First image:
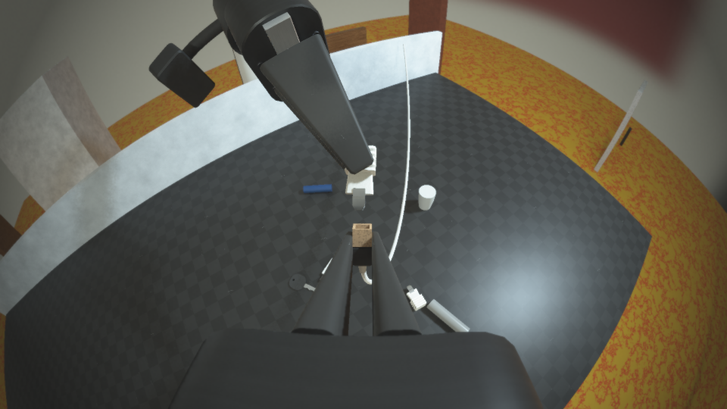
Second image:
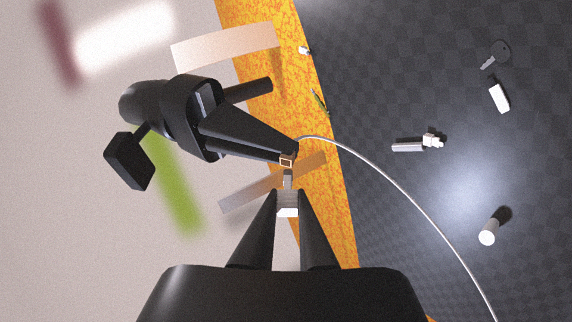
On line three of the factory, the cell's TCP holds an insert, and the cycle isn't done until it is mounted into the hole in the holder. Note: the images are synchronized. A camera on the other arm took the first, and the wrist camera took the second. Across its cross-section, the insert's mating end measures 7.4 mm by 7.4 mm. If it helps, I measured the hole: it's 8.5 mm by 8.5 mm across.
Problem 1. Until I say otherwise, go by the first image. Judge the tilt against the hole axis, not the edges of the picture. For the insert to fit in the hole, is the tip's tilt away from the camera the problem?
No
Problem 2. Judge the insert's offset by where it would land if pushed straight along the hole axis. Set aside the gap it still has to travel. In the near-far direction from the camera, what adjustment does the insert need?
Move it nearer the camera.
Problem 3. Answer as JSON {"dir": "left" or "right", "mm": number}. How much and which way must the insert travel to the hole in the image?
{"dir": "right", "mm": 2}
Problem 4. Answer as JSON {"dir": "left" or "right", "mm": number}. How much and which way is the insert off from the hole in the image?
{"dir": "left", "mm": 2}
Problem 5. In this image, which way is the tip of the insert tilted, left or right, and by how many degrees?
Left, 3 degrees
